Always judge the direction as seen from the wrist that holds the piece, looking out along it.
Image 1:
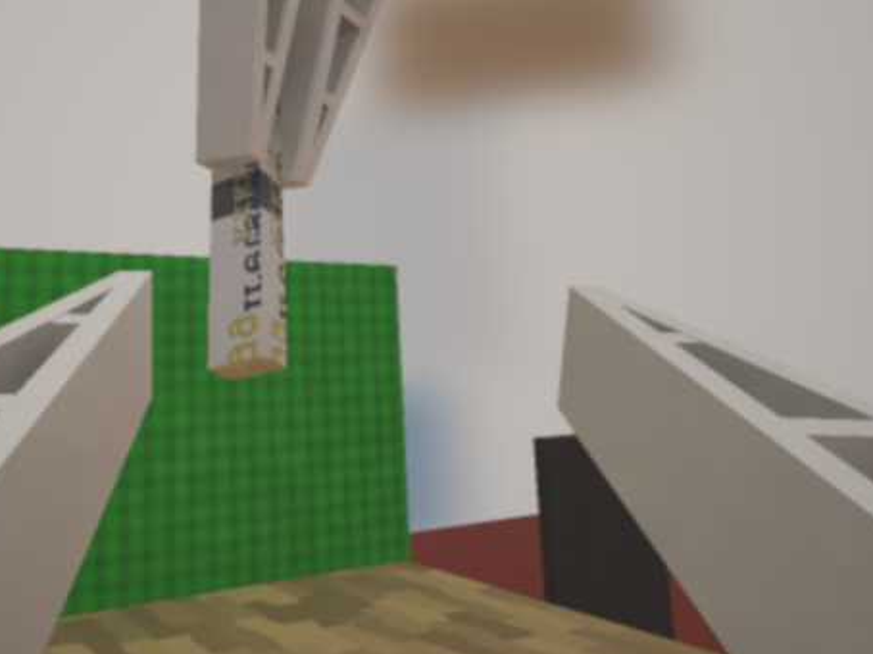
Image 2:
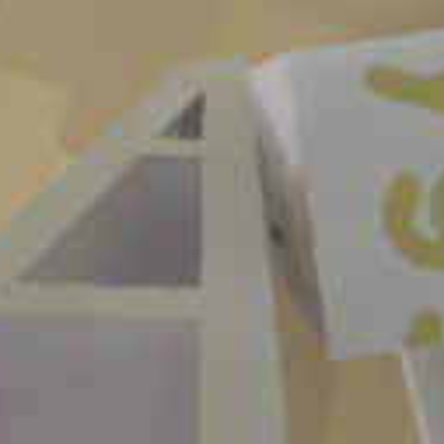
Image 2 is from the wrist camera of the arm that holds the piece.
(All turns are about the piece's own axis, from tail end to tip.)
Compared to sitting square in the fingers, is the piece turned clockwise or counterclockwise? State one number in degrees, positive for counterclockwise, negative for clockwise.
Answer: 10
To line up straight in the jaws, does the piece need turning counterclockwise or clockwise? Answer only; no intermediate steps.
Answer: clockwise
